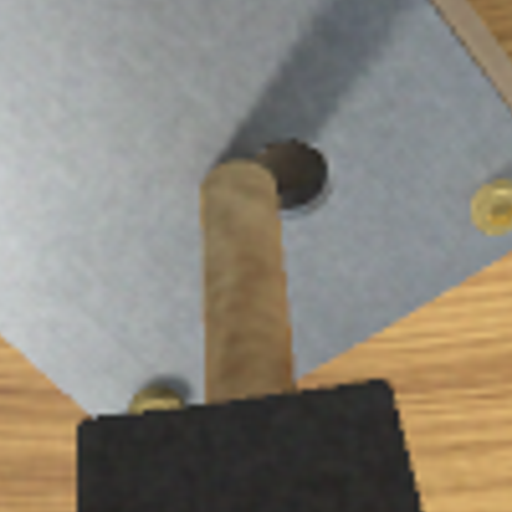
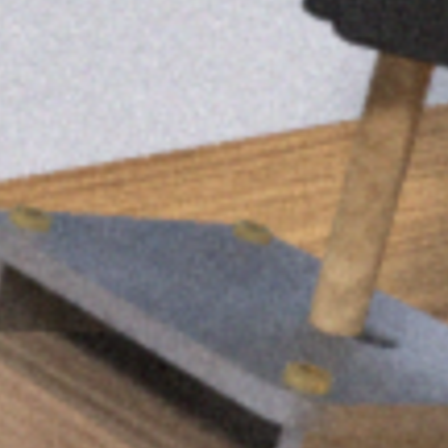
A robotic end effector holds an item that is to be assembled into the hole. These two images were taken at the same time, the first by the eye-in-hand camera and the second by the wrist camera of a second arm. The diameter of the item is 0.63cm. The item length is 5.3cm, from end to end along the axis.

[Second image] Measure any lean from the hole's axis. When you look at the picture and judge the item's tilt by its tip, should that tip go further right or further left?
The tip should go further left.
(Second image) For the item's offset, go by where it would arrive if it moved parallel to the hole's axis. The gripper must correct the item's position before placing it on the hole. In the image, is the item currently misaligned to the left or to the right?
To the left
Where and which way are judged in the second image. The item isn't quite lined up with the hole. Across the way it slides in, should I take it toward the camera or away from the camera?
away
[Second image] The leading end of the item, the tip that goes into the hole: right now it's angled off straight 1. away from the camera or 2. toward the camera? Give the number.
1
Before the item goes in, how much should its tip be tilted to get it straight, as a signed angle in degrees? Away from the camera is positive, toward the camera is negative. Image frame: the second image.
-4°
